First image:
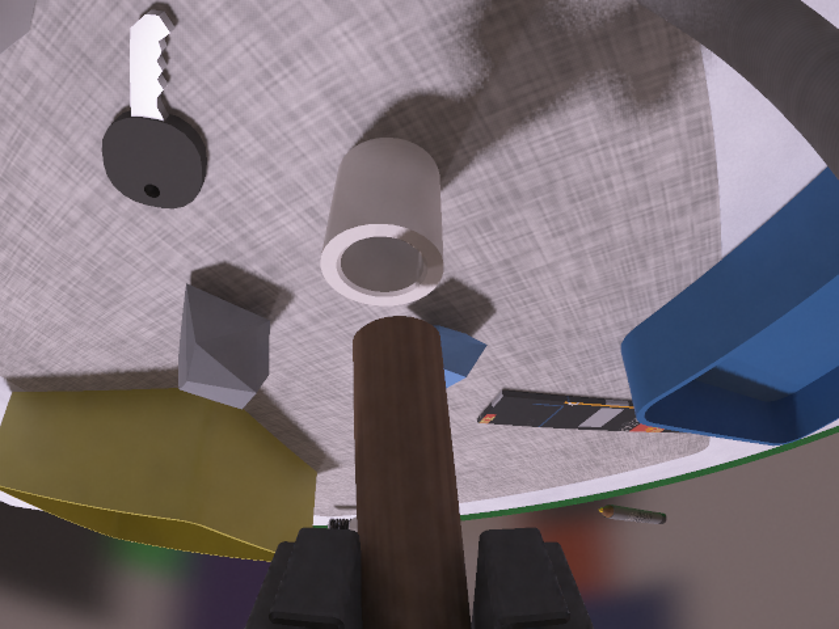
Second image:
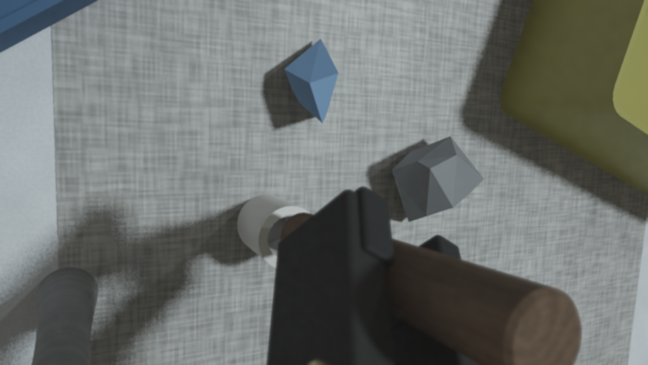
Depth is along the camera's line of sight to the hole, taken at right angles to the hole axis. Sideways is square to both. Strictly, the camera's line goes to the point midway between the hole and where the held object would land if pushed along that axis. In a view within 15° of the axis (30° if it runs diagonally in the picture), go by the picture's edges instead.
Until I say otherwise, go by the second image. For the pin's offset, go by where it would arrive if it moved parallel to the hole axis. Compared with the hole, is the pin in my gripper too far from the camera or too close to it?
It's too close to the camera.

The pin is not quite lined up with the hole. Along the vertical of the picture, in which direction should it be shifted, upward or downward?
Downward

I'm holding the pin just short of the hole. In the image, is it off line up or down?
up

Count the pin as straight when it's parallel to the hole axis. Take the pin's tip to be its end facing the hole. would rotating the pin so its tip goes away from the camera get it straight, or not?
no

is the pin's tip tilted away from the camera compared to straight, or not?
yes

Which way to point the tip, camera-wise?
Toward the camera.

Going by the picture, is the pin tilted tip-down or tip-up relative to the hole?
tip-down
